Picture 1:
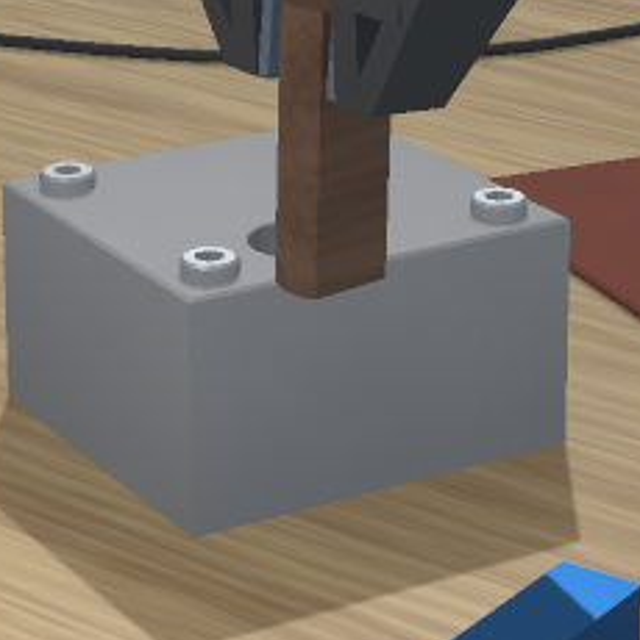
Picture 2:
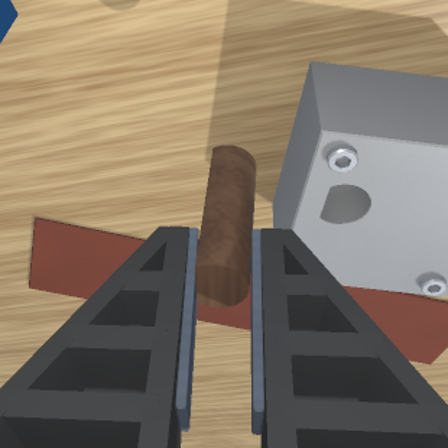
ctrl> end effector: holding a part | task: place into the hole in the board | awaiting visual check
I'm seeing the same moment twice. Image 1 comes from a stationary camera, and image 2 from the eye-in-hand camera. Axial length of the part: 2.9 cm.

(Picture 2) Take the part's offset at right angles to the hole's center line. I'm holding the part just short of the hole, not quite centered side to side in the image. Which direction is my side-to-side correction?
Rightward.

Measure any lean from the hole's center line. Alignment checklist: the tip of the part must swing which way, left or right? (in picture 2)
left

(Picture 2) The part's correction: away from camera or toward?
Away from the camera.

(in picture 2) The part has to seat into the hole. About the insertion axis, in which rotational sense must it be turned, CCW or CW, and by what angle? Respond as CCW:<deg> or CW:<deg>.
CW:8

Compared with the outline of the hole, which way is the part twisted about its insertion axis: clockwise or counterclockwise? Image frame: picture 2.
It's twisted counterclockwise.
